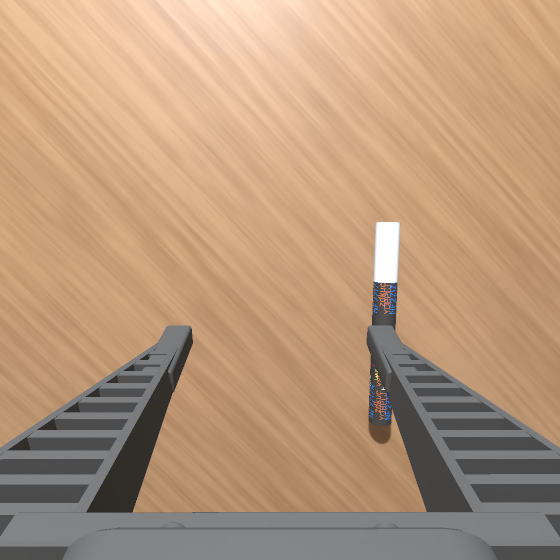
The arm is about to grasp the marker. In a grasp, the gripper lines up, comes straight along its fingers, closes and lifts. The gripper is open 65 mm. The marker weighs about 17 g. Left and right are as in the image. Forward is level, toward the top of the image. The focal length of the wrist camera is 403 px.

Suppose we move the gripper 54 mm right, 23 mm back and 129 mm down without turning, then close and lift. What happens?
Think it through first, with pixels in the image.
Open fingertips: (311, 321) and (404, 321)
Their height above the table: 6 mm
Way in: clear.
The fingers overlap it by 11 mm from their tips.
Width at the pads: 15 mm
Once gripped, the pads press on it head-on.
Weight: about 17 g
Center of mass: (383, 323)
The pads can hold that.
Answer: It's held firmly, and lifts cleanly.
